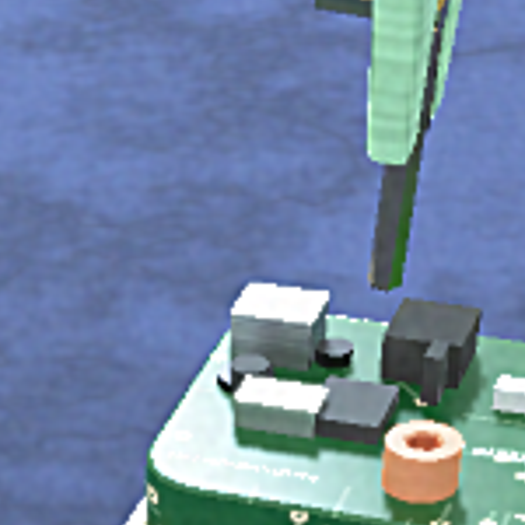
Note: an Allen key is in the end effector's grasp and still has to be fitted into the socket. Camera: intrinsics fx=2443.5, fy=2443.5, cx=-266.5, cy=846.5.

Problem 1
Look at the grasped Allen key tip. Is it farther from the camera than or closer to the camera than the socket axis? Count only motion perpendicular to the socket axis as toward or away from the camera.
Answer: farther

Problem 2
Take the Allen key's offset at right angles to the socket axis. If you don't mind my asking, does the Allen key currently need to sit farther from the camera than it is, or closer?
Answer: closer

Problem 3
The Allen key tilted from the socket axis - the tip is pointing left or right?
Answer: left

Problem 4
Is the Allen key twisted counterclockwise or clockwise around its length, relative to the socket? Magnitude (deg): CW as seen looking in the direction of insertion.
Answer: Hard to tell from this view: somewhere between 36° clockwise and 10° counterclockwise. A closer look or another angle would help.

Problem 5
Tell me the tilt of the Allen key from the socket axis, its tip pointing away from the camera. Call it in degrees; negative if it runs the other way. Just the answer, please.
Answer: +4
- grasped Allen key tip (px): (384, 284)
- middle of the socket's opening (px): (424, 440)
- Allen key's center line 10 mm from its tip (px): (396, 202)
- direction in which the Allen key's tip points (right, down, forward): [0.05, 0.72, 0.69]
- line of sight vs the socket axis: 60°
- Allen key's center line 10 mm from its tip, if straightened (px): (392, 199)
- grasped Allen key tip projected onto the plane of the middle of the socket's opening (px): (370, 424)
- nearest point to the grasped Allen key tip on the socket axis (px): (440, 299)
